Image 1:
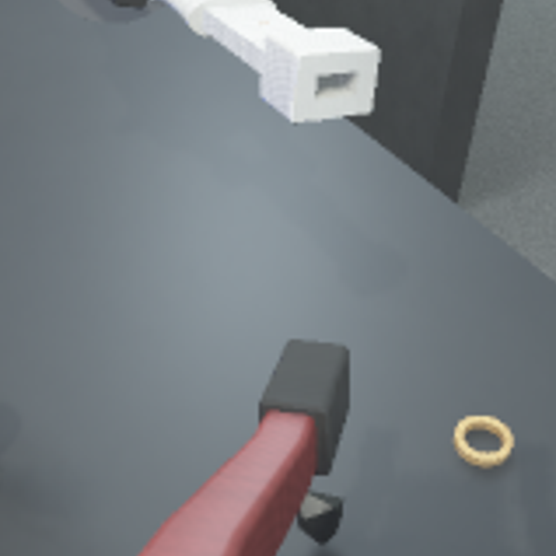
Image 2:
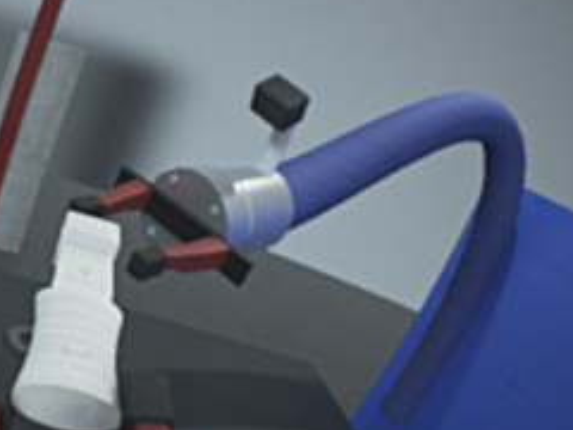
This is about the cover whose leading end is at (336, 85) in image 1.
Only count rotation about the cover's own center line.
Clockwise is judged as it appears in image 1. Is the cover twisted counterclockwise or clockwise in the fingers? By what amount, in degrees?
11° counterclockwise

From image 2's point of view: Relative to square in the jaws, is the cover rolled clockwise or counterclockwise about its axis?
Clockwise
